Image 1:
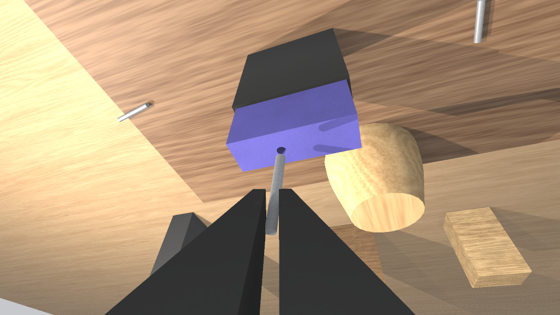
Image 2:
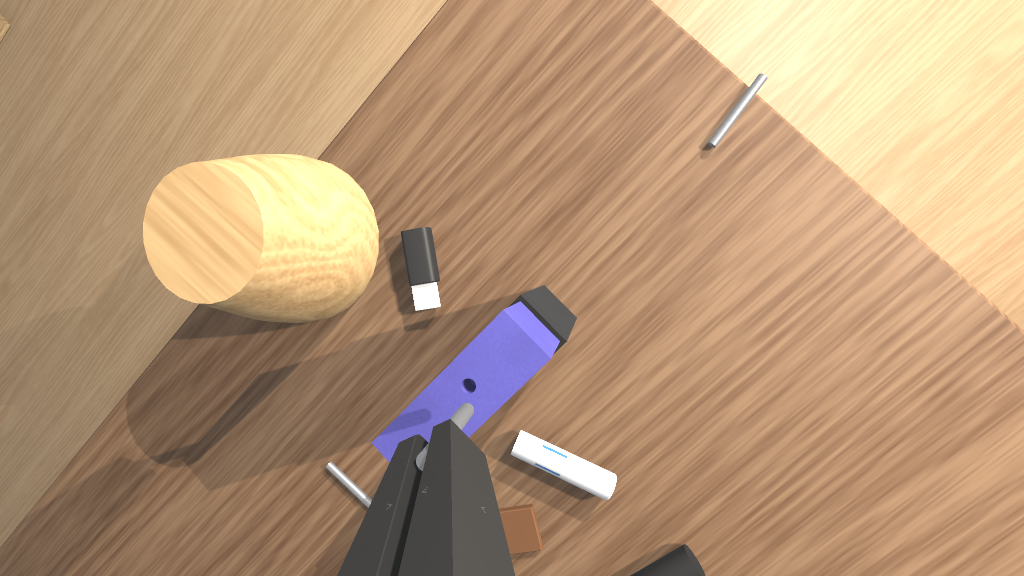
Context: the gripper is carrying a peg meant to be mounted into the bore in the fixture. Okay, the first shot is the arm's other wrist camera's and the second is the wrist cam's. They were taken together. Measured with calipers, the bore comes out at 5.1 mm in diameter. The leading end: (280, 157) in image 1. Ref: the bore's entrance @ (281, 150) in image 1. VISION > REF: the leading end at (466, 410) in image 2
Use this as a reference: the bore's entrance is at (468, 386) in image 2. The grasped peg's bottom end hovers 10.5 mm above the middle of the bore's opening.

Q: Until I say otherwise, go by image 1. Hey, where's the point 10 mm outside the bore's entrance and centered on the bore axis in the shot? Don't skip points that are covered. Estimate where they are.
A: (280, 164)
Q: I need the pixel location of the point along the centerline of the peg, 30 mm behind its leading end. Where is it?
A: (273, 210)
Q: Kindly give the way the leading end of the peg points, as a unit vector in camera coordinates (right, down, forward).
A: [0.10, -0.69, 0.72]
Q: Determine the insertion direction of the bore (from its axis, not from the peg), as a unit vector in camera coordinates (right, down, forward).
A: [0.03, -0.70, 0.72]
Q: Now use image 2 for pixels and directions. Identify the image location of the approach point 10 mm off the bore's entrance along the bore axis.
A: (459, 394)
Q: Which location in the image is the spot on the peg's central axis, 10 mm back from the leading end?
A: (458, 420)
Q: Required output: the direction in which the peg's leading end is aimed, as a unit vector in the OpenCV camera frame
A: [0.13, -0.03, 0.99]
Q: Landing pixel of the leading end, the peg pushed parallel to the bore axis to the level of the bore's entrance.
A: (475, 400)
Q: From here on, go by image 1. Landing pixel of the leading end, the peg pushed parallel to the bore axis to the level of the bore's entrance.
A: (281, 143)
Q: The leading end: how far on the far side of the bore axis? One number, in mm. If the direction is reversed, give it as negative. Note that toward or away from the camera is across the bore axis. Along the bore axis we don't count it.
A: -5
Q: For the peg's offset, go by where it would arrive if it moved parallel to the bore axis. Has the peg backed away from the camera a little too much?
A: No
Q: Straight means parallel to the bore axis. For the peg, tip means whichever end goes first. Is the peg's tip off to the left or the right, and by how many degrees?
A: The right, 3.6°
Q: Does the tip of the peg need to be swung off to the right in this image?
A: No.
